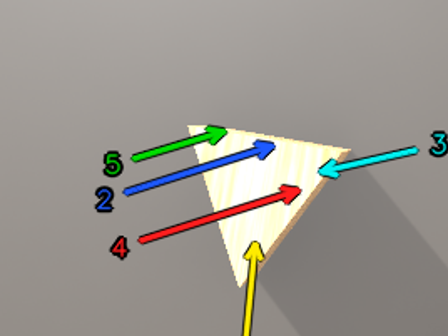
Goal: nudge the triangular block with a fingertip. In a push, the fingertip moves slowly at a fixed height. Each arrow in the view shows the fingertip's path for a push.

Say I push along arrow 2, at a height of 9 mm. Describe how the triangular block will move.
It slides, and turns clockwise by about 45° (seen from above).
